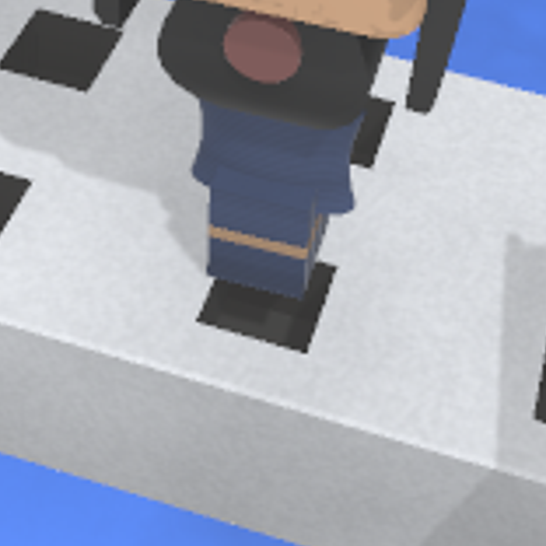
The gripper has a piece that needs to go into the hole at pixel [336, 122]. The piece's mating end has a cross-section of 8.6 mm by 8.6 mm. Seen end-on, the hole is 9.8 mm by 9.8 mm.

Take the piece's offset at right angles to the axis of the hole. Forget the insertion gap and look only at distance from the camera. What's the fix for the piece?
Move it away from the camera.

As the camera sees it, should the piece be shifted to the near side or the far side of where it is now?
the far side

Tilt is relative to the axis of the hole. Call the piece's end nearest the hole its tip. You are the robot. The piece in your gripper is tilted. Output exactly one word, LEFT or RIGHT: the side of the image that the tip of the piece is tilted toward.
RIGHT

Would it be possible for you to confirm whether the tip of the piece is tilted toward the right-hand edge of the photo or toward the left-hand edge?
It is tilted toward the right-hand edge.

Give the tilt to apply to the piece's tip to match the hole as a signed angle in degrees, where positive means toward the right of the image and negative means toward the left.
-2°

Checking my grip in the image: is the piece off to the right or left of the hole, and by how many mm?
Left, 4.8 mm
